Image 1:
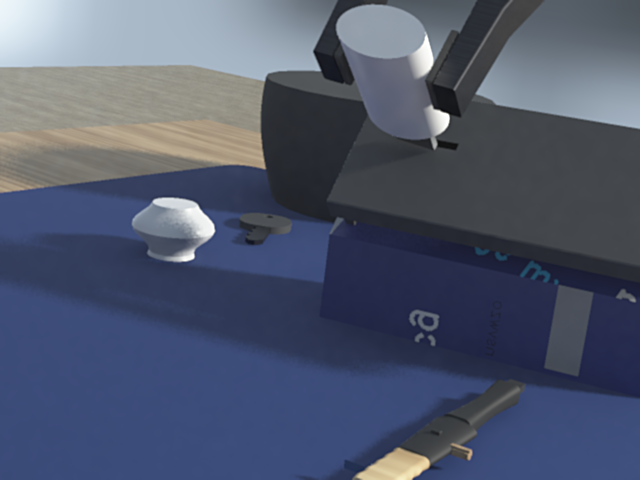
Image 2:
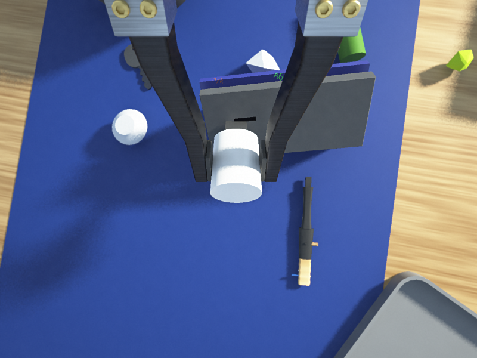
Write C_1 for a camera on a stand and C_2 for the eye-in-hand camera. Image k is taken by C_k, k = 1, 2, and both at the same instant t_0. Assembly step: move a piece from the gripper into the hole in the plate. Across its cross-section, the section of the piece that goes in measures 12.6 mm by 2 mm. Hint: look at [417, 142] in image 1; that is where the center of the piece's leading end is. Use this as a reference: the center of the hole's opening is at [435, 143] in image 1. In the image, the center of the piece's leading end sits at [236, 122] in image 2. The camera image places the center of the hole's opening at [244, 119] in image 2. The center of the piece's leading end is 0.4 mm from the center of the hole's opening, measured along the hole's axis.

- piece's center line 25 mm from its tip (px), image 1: [401, 94]
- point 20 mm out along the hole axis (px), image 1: [427, 97]
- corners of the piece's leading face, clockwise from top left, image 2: [226, 121], [246, 121], [245, 123], [226, 123]
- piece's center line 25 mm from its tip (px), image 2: [236, 151]
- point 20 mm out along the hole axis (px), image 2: [245, 138]
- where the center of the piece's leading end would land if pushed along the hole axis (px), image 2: [236, 122]
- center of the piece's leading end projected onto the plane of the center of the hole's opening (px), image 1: [417, 143]
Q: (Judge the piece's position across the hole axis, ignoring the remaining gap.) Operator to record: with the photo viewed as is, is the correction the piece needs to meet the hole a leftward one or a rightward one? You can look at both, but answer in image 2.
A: Rightward
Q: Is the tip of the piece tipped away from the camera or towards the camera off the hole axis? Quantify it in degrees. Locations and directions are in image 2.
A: 8° towards
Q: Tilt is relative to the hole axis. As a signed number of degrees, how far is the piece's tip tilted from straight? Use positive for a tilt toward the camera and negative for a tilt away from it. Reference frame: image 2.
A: +8°
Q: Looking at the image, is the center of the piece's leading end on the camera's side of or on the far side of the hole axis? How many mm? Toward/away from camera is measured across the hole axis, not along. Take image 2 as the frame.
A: 1.8 mm to the far side
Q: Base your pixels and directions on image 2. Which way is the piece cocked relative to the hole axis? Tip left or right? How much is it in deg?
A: 1° left
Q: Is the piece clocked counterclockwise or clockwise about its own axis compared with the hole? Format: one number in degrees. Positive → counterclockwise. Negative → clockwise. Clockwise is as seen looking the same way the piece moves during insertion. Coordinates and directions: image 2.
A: -8
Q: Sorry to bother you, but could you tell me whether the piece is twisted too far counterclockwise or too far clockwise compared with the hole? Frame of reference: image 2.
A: Clockwise
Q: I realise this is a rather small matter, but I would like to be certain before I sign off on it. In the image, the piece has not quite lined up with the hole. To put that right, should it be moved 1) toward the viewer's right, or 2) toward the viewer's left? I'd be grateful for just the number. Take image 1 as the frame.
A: 1
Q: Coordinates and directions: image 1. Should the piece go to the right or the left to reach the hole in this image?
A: The right
